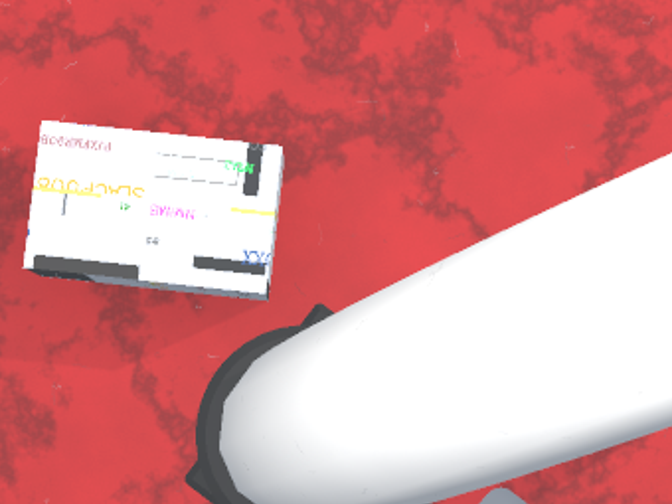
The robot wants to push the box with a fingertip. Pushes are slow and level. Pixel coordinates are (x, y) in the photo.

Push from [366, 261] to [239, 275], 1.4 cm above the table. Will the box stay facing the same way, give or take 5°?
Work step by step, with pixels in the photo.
In the photo, it goes mostly left.
The center of mass is at [157, 212].
The push's line passes below the center of mass.
Pushing left, below the center of mass, turns it clockwise.
Answer: No
